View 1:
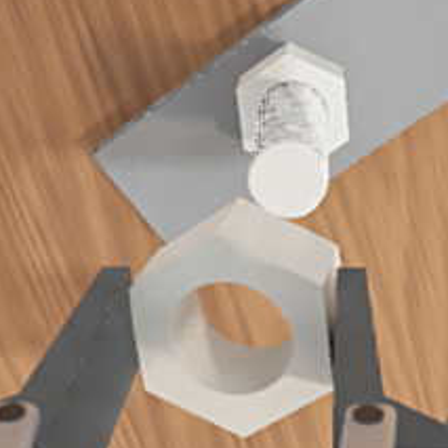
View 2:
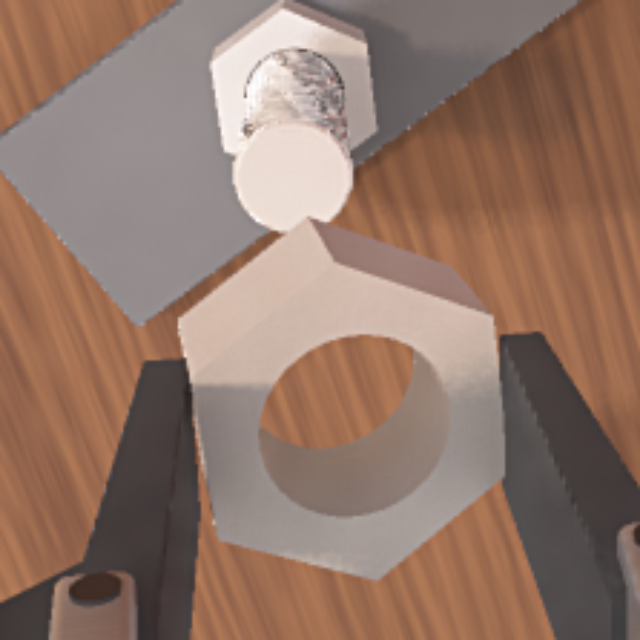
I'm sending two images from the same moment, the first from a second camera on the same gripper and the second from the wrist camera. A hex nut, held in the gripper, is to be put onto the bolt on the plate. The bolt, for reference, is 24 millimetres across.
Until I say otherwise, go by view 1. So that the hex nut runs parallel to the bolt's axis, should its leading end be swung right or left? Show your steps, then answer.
Leading end at (253, 296)
20 mm back along its center line: (230, 339)
If it were straight, that would be at (247, 339)
The difference has a component of 16.4 px left
At about 5.16 px/mm, that's 16.4 / 5.16 = 3.2 mm
Its back end leans asin(3.2 / 20) = 9° that way, so its leading end points right
So: left

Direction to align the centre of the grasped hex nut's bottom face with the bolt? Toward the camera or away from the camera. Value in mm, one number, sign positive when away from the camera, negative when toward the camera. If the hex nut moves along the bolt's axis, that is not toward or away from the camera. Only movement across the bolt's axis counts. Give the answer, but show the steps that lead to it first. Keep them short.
View 1: leading end at (253, 296), bolt at (287, 181)
View 2: leading end at (327, 366), bolt at (293, 178)
Let g be the gap along the axis, d the offset away from view 1's camera, and s the offset to the right in view 1
s ≈ -5.4 mm
In view 1 it looks 24.7 mm out along the axis: 0.32 g + 0.95 d + 0.03 s = 24.7
In view 2 it looks 26.1 mm out along the axis: 0.27 g - 0.96 d - 0.06 s = 26.1
Solving: g = 85.8 mm, d = -2.7 mm
So: 2.7
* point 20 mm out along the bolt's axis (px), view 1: (285, 204)
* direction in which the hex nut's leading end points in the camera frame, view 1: [0.16, -0.41, 0.90]
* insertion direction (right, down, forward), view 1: [0.00, -0.42, 0.91]
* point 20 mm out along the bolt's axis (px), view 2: (293, 207)
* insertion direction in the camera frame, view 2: [-0.12, -0.25, 0.96]
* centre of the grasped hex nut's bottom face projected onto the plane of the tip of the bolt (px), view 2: (319, 194)
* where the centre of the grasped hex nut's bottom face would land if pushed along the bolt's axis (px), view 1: (270, 170)

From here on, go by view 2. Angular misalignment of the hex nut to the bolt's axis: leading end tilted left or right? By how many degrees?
9 degrees left

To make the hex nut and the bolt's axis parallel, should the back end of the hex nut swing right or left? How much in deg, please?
9 degrees left

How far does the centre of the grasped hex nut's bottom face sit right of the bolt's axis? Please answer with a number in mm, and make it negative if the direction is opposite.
5.1
